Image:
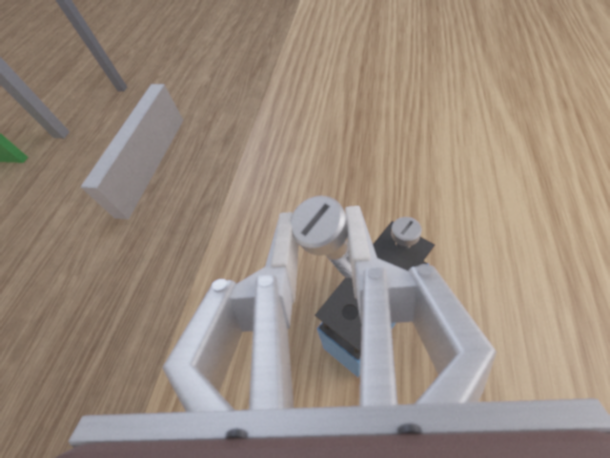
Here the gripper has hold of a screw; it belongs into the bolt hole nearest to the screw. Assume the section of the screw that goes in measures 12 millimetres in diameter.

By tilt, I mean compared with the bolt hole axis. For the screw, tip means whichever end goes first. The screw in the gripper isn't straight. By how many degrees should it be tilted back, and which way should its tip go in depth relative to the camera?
7°, tip toward the camera
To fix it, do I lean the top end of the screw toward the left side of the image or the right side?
Right side
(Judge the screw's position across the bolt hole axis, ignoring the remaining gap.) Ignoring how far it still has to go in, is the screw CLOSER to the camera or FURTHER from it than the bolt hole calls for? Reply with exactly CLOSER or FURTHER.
CLOSER
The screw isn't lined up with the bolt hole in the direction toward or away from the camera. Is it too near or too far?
Too near
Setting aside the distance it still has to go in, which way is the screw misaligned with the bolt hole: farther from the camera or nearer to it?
Nearer
